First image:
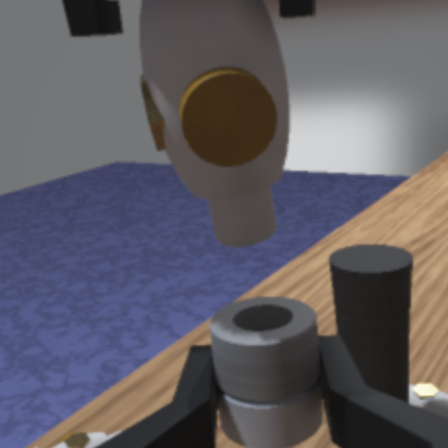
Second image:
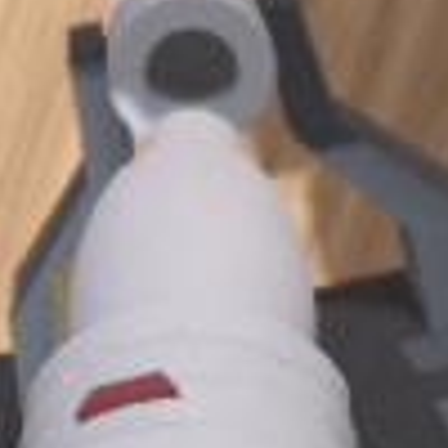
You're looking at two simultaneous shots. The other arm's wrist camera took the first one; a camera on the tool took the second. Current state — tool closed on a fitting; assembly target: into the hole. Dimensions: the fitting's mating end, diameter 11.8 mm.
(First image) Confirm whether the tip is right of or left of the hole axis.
left
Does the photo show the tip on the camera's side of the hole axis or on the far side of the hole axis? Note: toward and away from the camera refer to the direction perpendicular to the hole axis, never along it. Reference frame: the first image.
camera's side
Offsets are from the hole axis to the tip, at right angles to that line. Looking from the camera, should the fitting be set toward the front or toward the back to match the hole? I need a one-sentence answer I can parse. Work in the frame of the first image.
It should be set toward the back.
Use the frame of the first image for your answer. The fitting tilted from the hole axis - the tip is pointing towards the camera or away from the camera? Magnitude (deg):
9° away
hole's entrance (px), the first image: (262, 317)
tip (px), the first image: (246, 232)
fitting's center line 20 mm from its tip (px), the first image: (226, 132)
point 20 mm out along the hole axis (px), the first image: (254, 221)
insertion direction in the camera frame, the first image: [0.08, 0.97, 0.24]
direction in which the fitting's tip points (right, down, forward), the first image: [0.18, 0.91, 0.38]
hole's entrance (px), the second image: (191, 73)
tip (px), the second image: (191, 150)
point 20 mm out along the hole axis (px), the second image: (201, 132)
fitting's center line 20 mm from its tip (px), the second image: (191, 255)
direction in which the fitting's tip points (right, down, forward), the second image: [0.04, -0.45, 0.89]
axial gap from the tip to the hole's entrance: 18.8 mm
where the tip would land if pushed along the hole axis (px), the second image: (183, 93)
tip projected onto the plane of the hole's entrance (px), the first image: (254, 323)
